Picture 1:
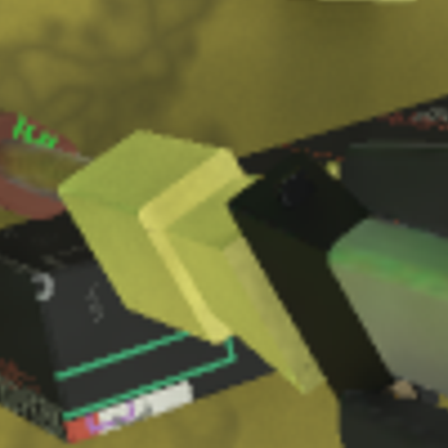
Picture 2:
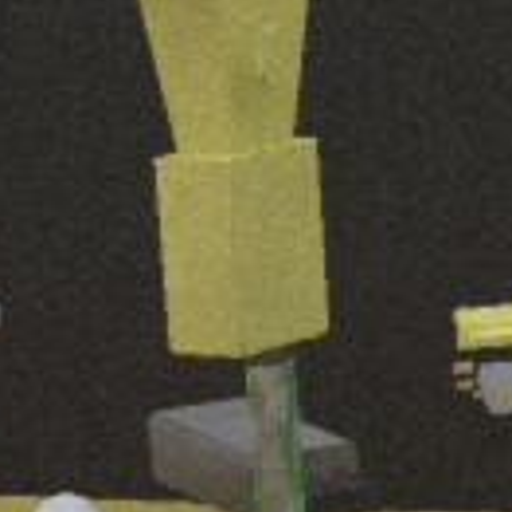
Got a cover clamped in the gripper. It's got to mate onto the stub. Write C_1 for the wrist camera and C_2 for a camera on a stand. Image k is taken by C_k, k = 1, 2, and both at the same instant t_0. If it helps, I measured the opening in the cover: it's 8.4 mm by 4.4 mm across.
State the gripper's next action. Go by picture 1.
Turn the cover 31.1° counterclockwise, as seen from its back end. Move the cover 1.8 mm up in the image. Then push it straight on.

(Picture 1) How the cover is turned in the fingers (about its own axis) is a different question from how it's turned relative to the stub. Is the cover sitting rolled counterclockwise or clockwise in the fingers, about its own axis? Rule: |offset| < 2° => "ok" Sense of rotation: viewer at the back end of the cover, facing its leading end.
Counterclockwise
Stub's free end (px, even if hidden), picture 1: [134, 198]
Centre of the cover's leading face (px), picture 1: [134, 219]
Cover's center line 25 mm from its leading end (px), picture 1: [254, 256]
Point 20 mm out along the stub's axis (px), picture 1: [228, 225]
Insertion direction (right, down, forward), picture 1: [-0.49, 0.00, 0.87]
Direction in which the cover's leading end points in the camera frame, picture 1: [-0.49, 0.00, 0.87]
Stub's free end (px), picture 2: [269, 358]
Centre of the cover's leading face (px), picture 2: [249, 343]
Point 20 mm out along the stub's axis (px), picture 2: [255, 149]
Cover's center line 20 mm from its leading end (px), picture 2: [234, 133]
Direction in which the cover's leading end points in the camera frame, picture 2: [0.11, 0.96, 0.27]
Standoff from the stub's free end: 1.6 mm
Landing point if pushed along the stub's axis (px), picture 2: [251, 360]
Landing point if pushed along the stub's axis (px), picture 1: [127, 217]
